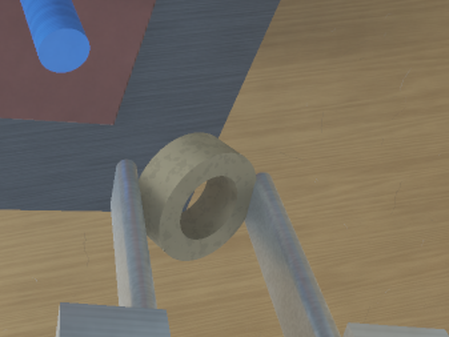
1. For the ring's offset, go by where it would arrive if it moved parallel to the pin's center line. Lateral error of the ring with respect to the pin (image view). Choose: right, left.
Right
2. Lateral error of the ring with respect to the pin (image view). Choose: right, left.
Right
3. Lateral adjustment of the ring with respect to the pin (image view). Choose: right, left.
Left
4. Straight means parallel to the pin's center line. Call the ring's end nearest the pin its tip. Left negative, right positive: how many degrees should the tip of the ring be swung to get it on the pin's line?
20.6°
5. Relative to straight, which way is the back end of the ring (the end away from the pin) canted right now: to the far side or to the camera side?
Camera side
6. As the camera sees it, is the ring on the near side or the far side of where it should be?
the far side
